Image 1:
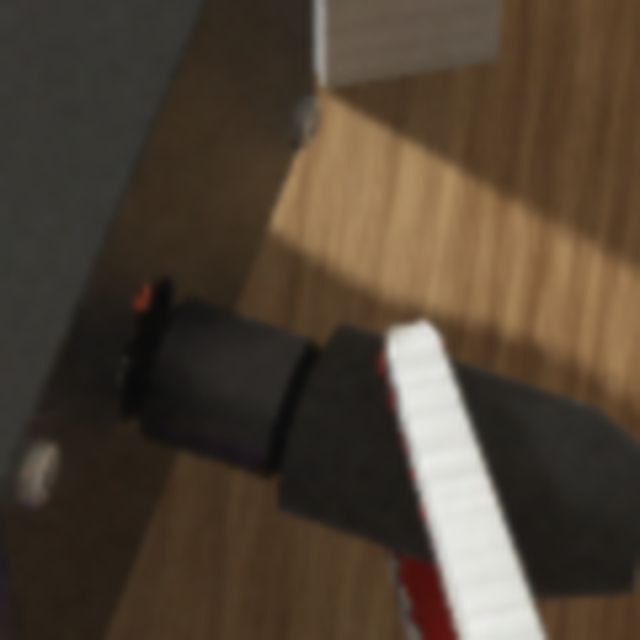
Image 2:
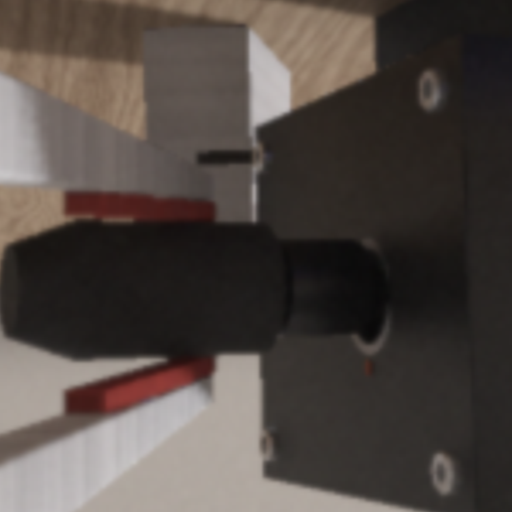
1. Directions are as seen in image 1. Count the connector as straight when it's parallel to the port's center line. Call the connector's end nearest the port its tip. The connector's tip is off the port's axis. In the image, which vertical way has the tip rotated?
Up

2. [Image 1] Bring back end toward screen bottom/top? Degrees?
Toward screen top, 2°

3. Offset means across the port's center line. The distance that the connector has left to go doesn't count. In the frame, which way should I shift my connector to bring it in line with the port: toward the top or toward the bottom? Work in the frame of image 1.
top

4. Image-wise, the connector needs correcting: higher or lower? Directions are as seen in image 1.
Higher

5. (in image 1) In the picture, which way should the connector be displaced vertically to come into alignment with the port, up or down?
Up

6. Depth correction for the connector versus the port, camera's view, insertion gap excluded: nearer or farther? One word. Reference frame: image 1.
nearer

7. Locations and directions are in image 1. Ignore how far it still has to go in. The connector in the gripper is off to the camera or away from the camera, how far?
Away from the camera, 1.0 mm.

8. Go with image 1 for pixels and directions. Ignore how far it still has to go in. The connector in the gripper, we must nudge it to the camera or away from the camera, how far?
To the camera, 1.0 mm.
